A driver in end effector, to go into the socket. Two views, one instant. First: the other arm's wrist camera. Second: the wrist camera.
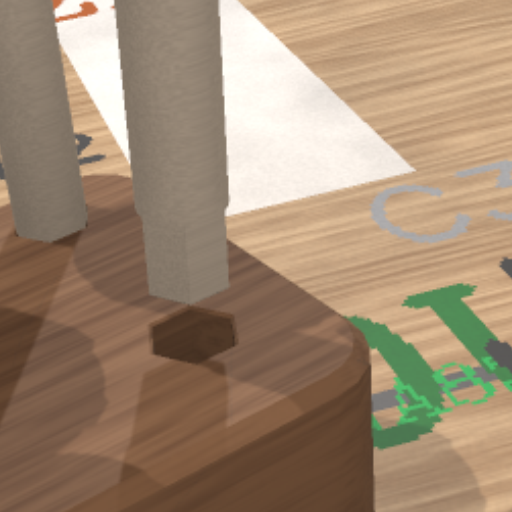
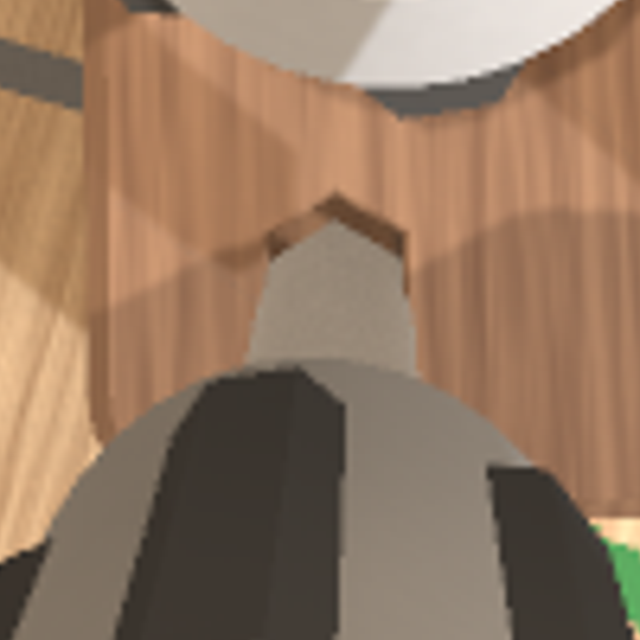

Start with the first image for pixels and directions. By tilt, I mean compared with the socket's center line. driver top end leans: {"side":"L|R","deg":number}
{"side":"R","deg":2}

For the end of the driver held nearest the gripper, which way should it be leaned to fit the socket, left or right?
left

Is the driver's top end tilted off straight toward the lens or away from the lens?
Toward the lens, 2 degrees.

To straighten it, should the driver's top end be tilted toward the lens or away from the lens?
Away from the lens, 2 degrees.

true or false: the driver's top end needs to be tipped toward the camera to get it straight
false
